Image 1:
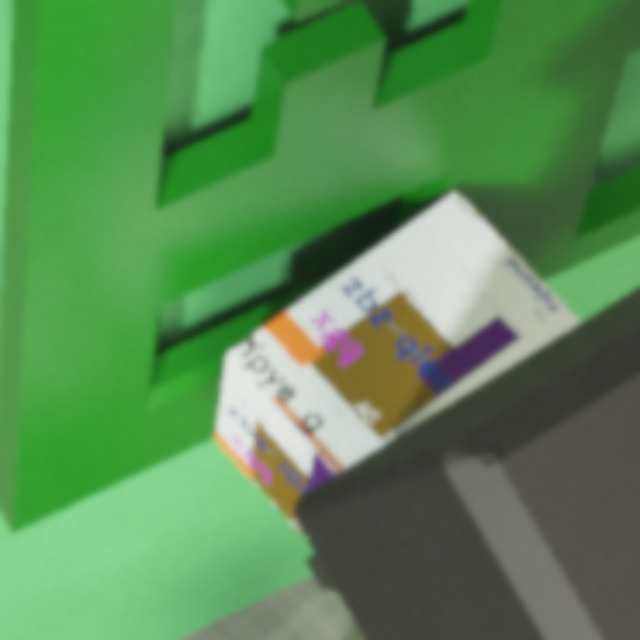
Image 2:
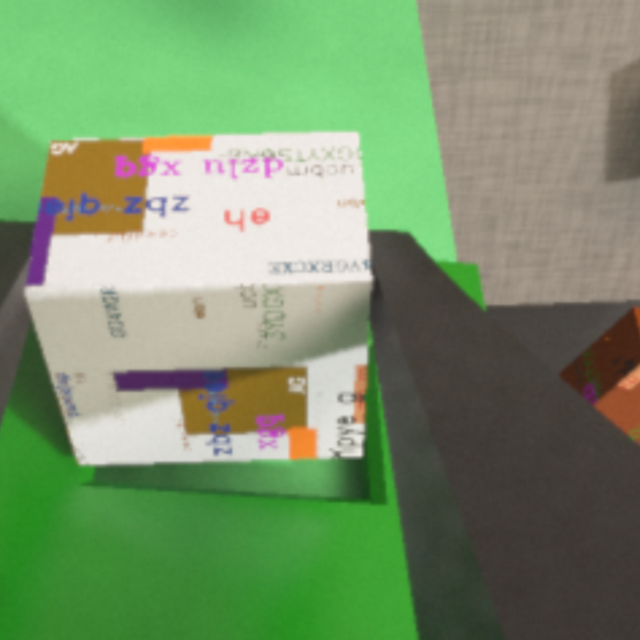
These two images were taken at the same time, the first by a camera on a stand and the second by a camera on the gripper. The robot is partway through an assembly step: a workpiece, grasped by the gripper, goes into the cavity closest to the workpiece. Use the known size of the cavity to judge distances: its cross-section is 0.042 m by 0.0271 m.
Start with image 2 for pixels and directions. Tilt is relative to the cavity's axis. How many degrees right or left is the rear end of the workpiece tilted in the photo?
10.2° left.

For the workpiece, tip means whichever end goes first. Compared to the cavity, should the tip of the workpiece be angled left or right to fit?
Left.

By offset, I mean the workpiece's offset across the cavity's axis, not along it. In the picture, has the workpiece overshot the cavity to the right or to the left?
It has overshot to the left.

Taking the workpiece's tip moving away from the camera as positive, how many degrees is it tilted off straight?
2.0°

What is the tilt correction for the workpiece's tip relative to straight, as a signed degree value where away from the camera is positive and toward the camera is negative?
-2.0°

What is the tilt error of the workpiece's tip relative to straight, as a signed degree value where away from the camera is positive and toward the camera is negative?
+2.0°
